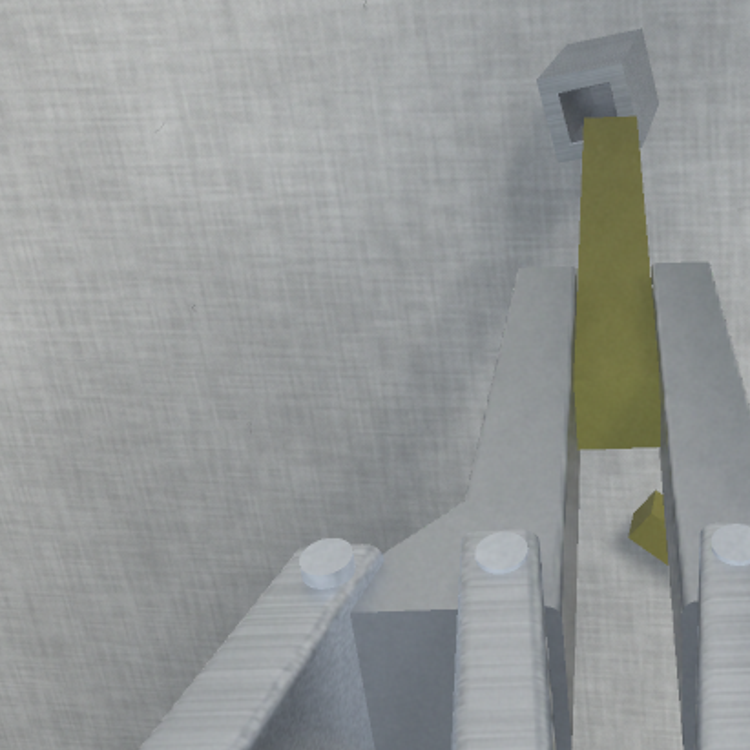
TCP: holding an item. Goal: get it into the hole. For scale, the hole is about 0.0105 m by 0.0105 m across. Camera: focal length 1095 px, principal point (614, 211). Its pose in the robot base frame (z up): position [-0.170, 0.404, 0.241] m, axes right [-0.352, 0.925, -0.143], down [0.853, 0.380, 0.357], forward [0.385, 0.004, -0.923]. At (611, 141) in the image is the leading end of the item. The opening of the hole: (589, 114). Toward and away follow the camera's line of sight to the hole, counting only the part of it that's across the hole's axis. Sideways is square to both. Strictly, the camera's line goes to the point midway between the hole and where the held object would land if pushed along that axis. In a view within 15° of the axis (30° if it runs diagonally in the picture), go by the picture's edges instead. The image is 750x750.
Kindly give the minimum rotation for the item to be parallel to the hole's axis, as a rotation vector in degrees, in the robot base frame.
[10, -1, 0]
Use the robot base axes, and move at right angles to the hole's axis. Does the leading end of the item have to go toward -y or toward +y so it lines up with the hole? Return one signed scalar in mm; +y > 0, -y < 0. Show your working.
Move to the right ≈ -6.4 mm, along [0.11, 0.99, 0.00]
Move away from the viewer ≈ 0.1 mm, along [0.99, -0.11, 0.00]
y: -6.4 × 0.99 + 0.1 × -0.11 = -6.3 mm
Final answer: -6.3
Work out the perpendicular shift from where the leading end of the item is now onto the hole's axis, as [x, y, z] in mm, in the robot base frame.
[-0.6, -6.3, 0.0]
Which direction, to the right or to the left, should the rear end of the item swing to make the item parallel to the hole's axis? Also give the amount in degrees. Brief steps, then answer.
Leading end at (611, 141)
50 mm back along its center line: (614, 264)
If it were straight, that would be at (562, 240)
The difference has a component of 56.6 px to the right
At about 6.62 px/mm, that's 56.6 / 6.62 = 8.5 mm
Its rear end leans asin(8.5 / 50) = 10° that way, so its leading end points to the left
Final answer: left, 10 degrees
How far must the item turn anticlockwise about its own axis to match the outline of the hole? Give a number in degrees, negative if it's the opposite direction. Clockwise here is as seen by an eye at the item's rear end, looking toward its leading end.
+12
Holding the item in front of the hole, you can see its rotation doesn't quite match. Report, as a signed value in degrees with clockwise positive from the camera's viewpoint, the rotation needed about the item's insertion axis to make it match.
-12 degrees
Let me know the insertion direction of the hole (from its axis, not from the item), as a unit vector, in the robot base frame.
[0.00, 0.00, -1.00]
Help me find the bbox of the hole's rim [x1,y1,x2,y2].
[557, 83, 620, 143]
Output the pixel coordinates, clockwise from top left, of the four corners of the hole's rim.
(557, 94), (608, 83), (620, 133), (570, 143)
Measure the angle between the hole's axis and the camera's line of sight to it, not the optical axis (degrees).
19 degrees
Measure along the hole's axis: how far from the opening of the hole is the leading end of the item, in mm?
8.6 mm
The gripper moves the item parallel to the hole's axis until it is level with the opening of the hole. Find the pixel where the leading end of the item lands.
(617, 128)
